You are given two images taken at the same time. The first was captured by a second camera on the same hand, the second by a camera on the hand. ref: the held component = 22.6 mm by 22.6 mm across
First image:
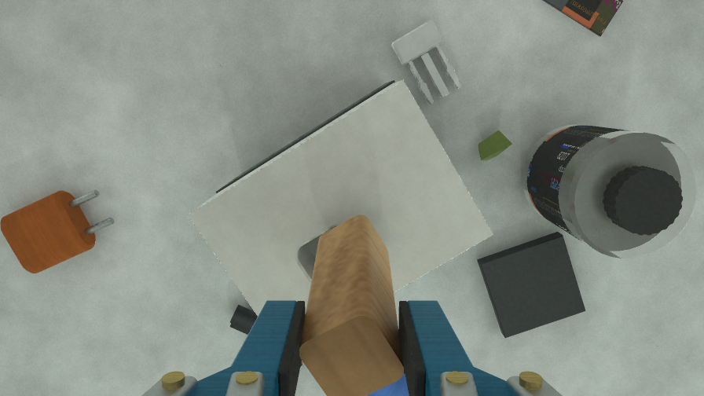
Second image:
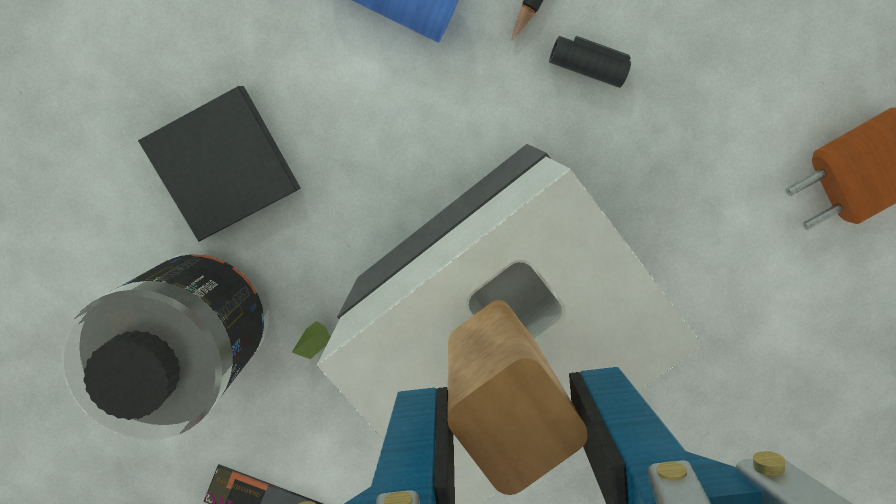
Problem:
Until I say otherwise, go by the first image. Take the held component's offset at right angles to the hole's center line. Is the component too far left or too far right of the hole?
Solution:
right
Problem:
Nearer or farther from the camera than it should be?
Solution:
nearer
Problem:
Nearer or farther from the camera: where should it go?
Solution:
farther
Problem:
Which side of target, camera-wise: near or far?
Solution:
Near.
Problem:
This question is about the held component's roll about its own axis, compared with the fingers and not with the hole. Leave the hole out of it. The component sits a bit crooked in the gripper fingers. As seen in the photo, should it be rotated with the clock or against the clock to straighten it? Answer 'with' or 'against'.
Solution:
with
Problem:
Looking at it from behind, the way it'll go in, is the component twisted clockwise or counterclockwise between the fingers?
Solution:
counterclockwise
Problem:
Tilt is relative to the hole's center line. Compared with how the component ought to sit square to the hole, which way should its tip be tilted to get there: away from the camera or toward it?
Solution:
Away from the camera
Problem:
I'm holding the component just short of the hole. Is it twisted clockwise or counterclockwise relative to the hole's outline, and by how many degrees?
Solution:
Clockwise, 1.8 degrees.
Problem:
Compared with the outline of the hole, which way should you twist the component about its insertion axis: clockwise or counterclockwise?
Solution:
Twist it counterclockwise.
